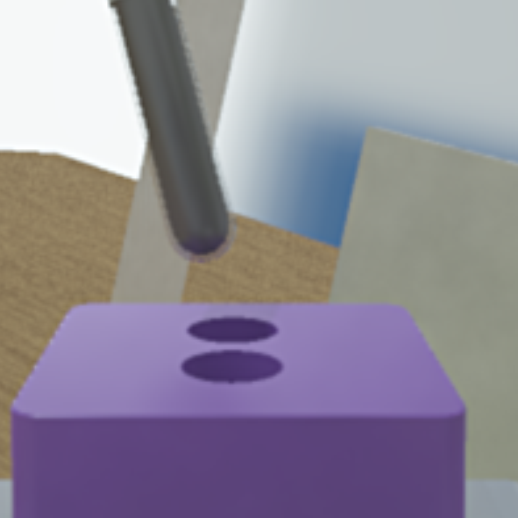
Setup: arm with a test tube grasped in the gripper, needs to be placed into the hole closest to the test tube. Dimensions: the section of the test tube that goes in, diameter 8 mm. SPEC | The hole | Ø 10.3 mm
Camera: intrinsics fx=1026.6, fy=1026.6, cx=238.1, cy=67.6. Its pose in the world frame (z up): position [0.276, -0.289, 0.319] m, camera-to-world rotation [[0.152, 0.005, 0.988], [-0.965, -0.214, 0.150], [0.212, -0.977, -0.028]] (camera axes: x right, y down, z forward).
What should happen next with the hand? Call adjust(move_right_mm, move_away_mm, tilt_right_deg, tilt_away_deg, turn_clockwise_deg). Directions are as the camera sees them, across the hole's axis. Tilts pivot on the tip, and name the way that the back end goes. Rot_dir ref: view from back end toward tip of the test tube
adjust(2.6, -1.4, 15, -11, 0)
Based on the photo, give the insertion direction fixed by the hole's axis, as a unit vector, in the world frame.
[0.04, -0.21, -0.98]
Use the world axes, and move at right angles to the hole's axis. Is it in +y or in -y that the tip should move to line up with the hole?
-y
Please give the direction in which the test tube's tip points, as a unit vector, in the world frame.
[-0.11, -0.48, -0.87]
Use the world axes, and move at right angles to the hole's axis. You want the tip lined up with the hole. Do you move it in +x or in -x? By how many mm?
1.0 mm -x
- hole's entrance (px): (232, 329)
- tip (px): (210, 260)
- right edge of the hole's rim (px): (278, 329)
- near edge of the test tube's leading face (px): (209, 261)
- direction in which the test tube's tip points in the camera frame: [0.26, 0.95, -0.15]
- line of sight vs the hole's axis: 73.8°
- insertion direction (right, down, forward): [0.00, 1.00, 0.03]
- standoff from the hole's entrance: 7.5 mm
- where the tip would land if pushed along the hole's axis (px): (210, 326)
